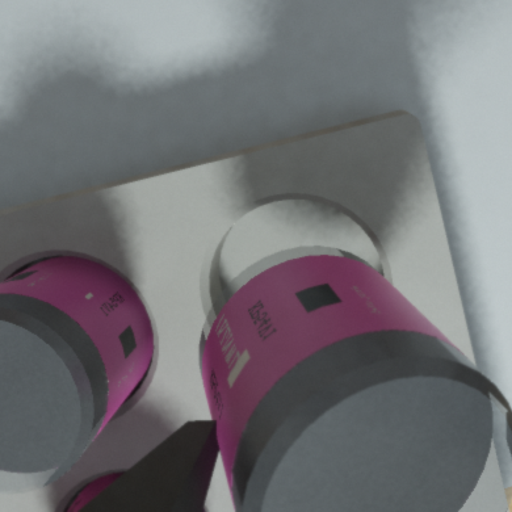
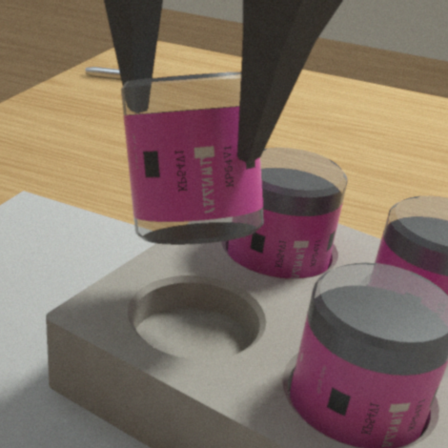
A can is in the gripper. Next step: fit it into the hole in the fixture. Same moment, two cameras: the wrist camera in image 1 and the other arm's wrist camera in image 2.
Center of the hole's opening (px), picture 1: [295, 288]
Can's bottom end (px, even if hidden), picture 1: [301, 339]
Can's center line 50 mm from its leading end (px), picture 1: [393, 497]
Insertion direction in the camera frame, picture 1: [0.04, -0.17, 0.98]
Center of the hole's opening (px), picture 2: [197, 314]
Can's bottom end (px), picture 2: [199, 232]
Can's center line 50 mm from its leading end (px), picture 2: [187, 80]
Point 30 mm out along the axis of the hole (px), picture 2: [204, 243]
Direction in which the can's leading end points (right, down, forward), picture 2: [0.08, 0.96, 0.26]
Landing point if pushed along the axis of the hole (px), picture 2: [192, 306]
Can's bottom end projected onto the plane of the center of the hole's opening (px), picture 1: [312, 294]
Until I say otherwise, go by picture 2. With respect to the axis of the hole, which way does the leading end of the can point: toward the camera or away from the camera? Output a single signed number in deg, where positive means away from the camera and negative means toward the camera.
-19
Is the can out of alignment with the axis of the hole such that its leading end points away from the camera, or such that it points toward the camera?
Toward
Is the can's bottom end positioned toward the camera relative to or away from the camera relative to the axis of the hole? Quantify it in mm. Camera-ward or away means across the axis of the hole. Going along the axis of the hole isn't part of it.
Away, 4.1 mm
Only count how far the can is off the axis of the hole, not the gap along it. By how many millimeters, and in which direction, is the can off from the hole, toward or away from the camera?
4.1 mm away from the camera
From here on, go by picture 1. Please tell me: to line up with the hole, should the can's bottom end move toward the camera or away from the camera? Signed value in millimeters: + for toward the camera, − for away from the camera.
0.1
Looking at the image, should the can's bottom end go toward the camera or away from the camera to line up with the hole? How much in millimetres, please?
Toward, 0.1 mm
